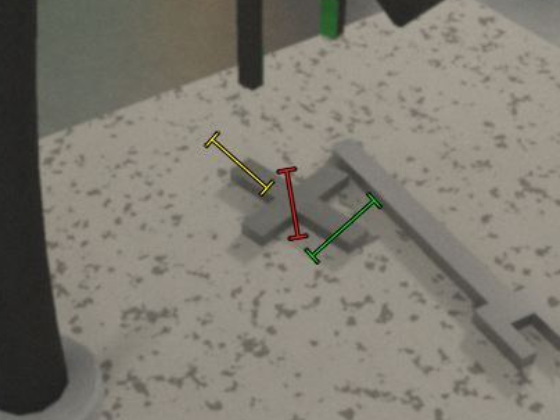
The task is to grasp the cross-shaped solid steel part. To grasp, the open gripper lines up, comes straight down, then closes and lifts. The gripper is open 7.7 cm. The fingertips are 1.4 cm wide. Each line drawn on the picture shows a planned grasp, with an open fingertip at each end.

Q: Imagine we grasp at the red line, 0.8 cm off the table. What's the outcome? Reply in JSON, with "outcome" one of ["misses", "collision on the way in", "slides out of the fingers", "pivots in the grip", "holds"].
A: {"outcome": "holds"}
